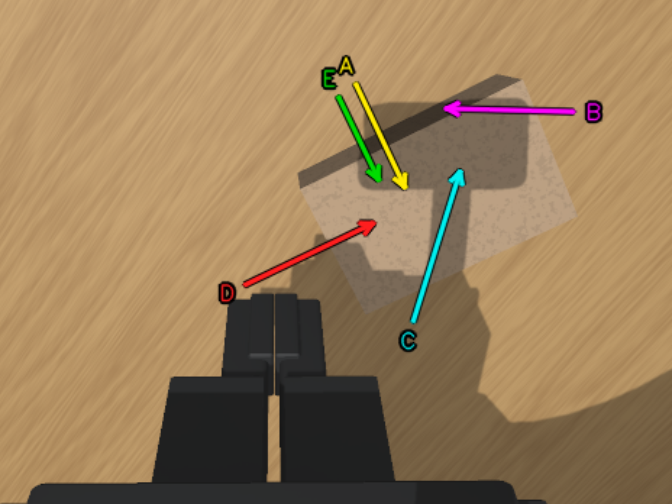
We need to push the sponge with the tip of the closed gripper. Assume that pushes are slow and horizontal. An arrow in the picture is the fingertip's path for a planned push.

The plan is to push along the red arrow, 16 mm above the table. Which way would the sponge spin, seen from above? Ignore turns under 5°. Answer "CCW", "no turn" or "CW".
no turn
